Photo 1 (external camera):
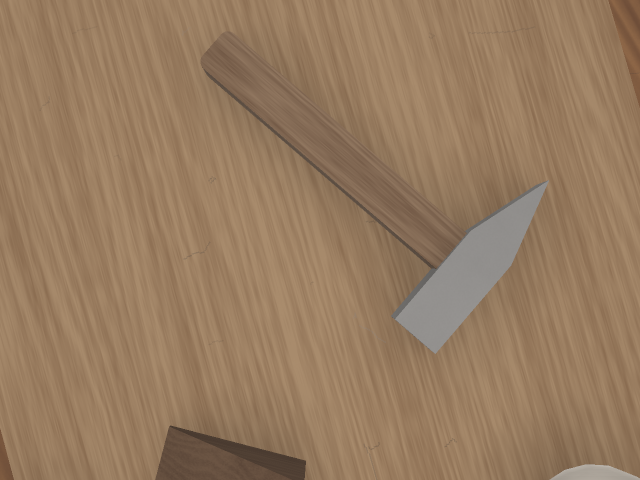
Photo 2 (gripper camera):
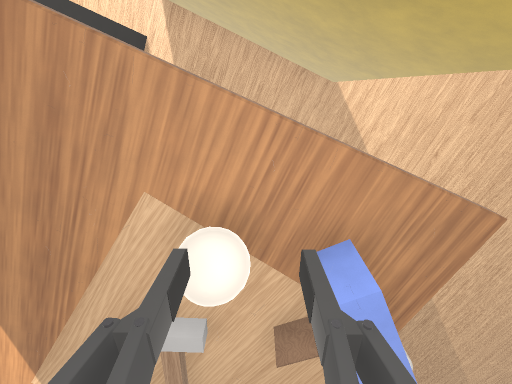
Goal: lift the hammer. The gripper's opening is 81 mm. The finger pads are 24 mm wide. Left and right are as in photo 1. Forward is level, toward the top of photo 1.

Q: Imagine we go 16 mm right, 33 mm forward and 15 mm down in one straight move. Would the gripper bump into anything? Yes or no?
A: No
